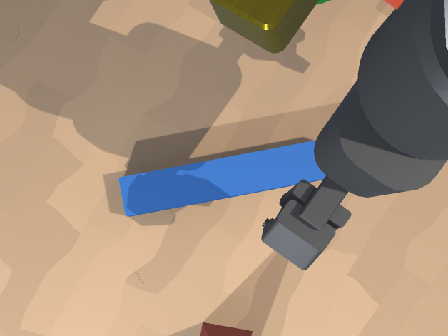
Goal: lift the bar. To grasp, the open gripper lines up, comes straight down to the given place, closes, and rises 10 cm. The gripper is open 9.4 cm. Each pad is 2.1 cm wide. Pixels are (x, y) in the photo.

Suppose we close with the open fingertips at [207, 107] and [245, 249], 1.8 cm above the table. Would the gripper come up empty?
No.
